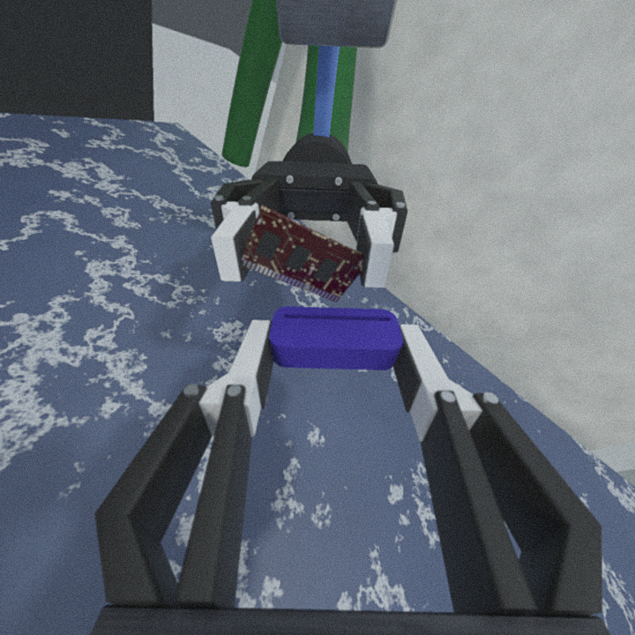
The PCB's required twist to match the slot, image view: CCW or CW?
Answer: CW

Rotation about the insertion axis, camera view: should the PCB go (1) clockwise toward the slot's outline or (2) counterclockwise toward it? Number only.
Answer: 1

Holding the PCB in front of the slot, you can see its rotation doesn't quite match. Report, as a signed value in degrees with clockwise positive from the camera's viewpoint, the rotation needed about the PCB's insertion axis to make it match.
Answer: +2.6 degrees

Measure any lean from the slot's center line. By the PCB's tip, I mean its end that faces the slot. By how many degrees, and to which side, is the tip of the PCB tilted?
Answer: 27.1° to the left

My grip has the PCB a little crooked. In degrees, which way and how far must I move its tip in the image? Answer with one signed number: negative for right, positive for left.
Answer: -27.1°

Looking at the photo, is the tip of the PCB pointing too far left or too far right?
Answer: It's pointing too far left.

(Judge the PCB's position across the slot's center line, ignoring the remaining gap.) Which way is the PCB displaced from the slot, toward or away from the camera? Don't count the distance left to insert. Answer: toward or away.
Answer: away

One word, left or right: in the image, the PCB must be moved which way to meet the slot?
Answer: right

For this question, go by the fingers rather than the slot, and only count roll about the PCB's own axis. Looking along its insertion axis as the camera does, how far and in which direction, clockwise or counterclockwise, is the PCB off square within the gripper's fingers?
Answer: It's 3.9° counterclockwise off square in the fingers.
